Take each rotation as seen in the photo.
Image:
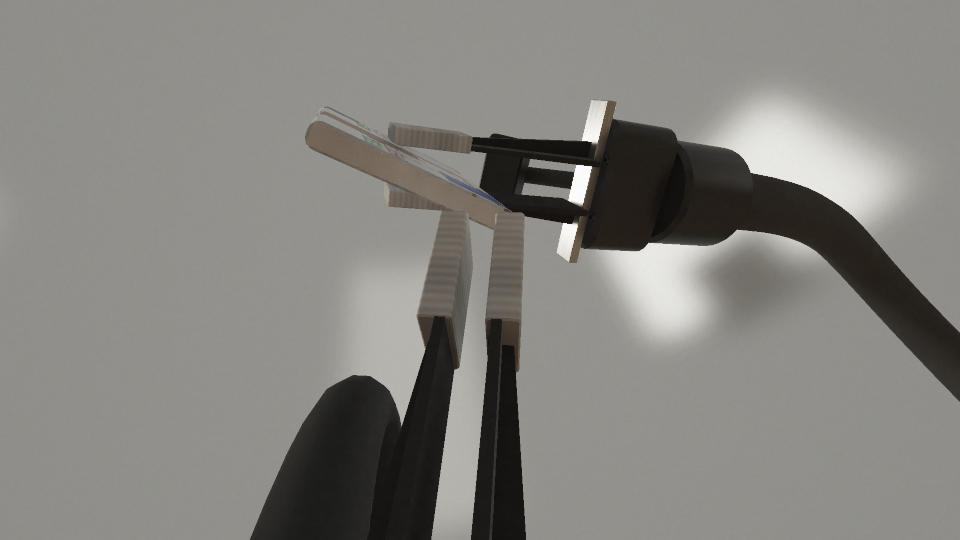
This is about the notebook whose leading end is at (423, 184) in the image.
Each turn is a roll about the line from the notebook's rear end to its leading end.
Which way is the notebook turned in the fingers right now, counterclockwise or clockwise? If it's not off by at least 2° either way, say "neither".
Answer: clockwise

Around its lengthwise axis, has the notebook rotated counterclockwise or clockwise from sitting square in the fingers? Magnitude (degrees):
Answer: 19.2° clockwise
